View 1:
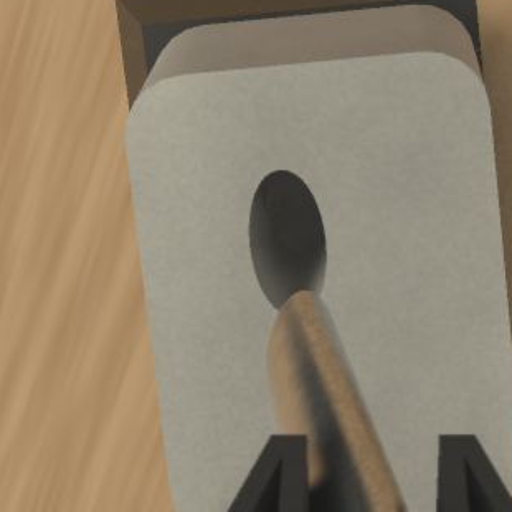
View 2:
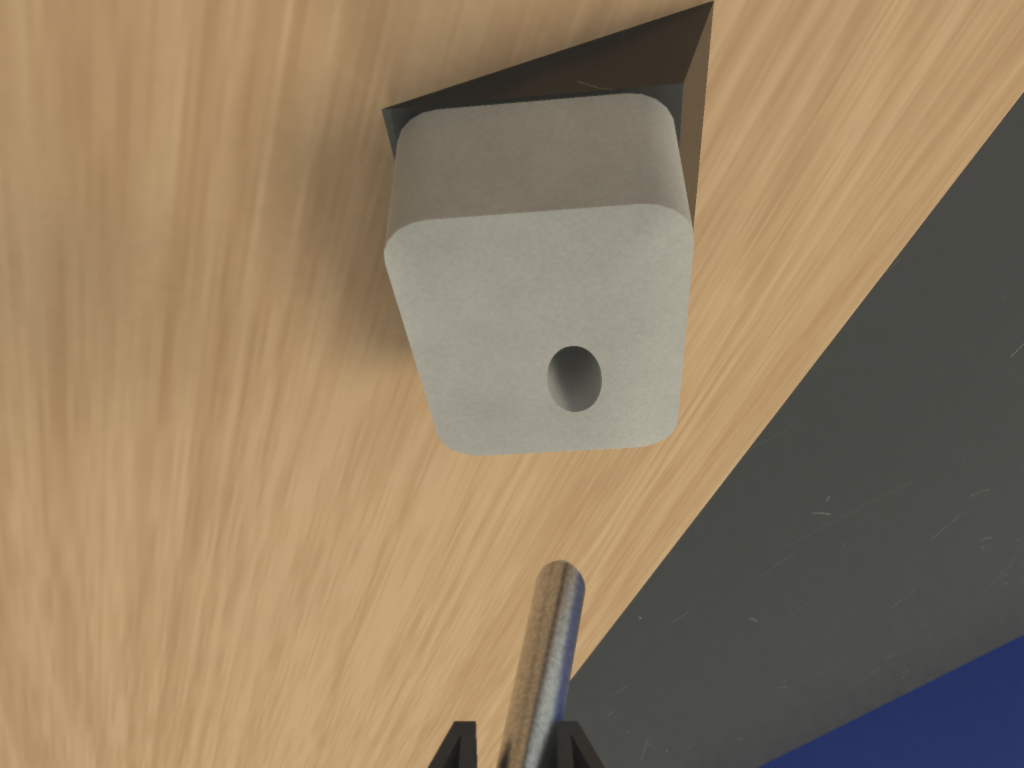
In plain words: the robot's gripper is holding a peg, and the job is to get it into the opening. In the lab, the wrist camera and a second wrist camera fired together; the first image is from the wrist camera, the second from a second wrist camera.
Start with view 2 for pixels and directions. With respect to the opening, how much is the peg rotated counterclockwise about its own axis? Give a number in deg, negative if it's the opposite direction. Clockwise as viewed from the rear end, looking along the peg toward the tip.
-6

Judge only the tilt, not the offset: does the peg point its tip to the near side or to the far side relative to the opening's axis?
Far side

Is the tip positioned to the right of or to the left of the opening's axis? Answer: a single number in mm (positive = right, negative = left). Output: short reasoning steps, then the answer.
Tip at [560, 585], opening at [574, 380]
Gap along the axis ≈ 35.7 mm
Pushed straight in, it lands at [553, 388]
Its miss has a component of 20.9 px left
Scale that way ≈ 5.91 px/mm
Offset = 20.9 / 5.91 = 3.5 mm
Final answer: -3.5

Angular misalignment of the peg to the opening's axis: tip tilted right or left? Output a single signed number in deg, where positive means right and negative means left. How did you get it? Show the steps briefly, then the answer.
Tip at [560, 585]
20 mm back along its center line: [534, 721]
If it were straight, that would be at [565, 727]
The difference has a component of 31.2 px left
At about 7.57 px/mm, that's 31.2 / 7.57 = 4.1 mm
Its rear end leans asin(4.1 / 20) = 12° that way, so its tip points right
Final answer: +12

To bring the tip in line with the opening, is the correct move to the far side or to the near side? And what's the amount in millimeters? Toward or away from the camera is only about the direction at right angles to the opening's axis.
Near side, 1.9 mm

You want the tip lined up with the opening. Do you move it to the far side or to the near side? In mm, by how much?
Near side, 1.9 mm

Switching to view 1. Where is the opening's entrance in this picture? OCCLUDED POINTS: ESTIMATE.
[287, 243]

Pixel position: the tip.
[302, 369]

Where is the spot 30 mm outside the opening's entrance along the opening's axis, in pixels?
[271, 362]

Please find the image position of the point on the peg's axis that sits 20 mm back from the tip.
[343, 493]

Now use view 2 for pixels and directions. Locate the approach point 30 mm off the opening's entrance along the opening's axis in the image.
[583, 542]

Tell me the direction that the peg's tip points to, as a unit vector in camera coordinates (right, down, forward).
[0.21, -0.76, 0.62]

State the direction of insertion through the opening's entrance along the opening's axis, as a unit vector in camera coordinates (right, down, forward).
[0.00, -0.80, 0.60]

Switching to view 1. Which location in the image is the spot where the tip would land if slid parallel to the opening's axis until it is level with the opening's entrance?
[315, 226]
